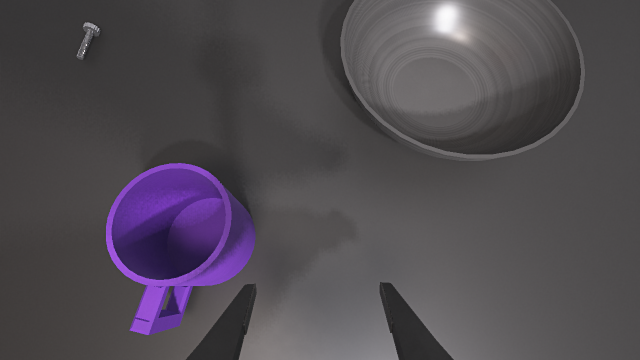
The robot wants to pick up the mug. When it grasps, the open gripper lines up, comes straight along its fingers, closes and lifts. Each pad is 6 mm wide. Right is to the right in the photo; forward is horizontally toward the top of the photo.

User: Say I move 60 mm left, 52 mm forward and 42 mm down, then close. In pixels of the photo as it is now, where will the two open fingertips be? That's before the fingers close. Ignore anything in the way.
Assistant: [185, 208] and [278, 207]

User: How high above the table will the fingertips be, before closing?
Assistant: 53 mm

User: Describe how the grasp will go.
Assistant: It's held firmly, and lifts cleanly.

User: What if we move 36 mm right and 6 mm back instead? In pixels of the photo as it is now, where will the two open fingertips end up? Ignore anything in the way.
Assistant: [326, 299] and [450, 298]

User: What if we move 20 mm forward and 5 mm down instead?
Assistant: [260, 249] and [375, 248]
